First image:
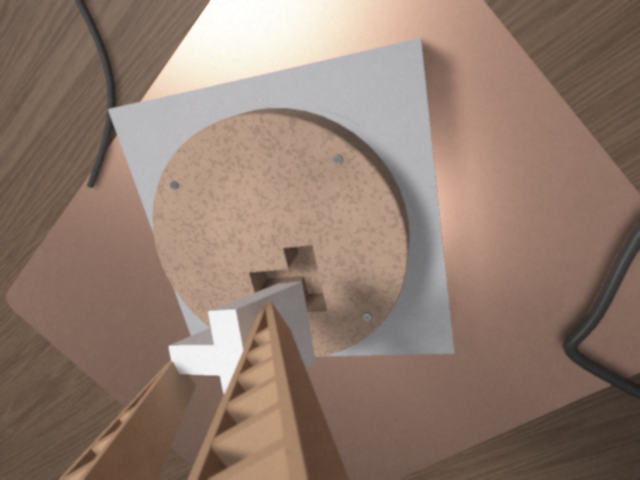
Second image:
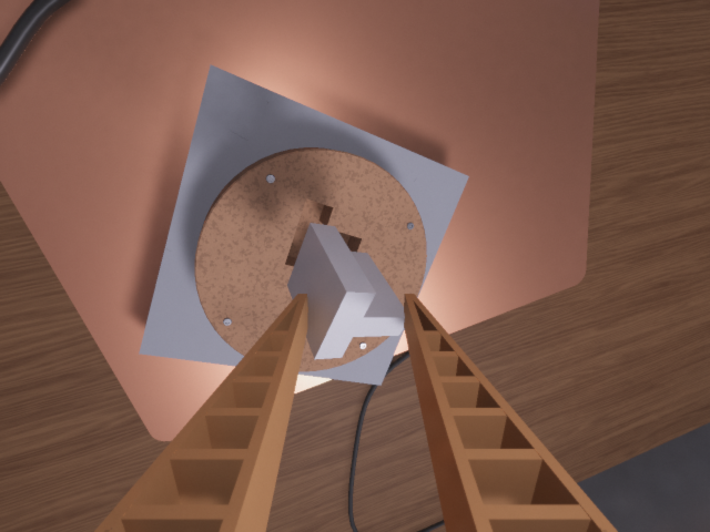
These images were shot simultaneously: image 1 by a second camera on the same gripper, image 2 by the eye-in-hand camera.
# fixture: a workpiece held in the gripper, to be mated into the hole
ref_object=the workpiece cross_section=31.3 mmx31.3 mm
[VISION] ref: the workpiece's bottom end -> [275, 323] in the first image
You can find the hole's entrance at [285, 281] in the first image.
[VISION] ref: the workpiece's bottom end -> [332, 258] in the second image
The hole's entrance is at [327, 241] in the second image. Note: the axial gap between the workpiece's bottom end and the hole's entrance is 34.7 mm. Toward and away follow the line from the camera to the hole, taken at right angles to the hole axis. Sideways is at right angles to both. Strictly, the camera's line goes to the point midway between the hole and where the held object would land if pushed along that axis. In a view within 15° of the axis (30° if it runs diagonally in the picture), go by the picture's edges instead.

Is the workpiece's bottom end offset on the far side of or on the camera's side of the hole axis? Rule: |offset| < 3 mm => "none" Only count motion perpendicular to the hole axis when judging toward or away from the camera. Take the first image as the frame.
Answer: Camera's side
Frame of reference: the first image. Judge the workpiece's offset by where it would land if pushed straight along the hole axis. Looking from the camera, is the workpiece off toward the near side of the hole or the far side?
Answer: Near side
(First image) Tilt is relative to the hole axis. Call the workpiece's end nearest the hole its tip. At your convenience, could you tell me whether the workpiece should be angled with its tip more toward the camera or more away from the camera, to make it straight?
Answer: Toward
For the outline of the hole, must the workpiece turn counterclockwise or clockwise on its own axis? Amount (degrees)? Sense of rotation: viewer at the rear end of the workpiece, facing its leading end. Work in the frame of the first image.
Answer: 5 degrees clockwise
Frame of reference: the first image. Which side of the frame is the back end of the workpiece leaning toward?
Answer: Left
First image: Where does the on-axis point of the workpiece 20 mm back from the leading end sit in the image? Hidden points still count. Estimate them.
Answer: [244, 339]
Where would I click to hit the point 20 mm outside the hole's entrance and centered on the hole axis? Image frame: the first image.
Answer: [271, 304]
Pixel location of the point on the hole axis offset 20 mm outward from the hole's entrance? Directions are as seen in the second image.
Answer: [337, 253]
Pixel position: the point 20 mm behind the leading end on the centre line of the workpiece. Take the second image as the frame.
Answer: [349, 290]
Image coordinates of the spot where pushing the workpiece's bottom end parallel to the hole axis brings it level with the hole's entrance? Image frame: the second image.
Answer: [315, 237]
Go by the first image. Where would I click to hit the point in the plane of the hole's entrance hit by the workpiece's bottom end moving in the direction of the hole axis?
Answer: [298, 281]
